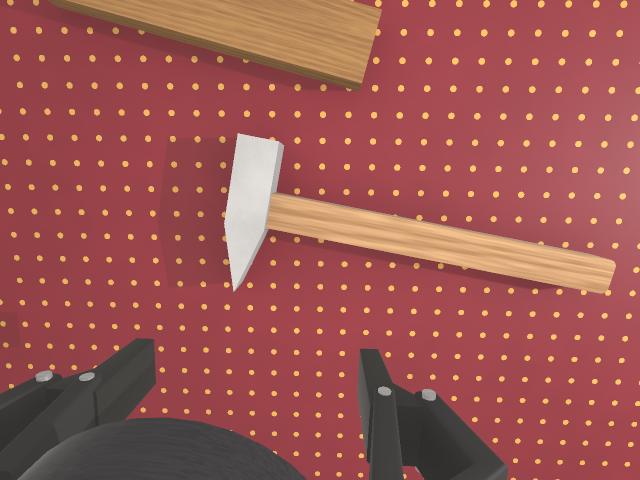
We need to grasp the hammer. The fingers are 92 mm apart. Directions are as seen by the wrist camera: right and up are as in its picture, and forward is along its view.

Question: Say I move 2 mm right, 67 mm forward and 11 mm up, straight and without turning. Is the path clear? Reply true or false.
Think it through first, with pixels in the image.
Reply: Path of the gripper's tip: (256, 366) to (277, 312)
Height above the table: 111 mm to 43 mm
Nothing is in the way.
Answer: true

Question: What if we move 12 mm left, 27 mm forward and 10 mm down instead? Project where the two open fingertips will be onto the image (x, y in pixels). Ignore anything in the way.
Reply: (155, 362) and (329, 371)

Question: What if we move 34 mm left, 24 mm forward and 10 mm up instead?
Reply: (111, 326) and (287, 334)
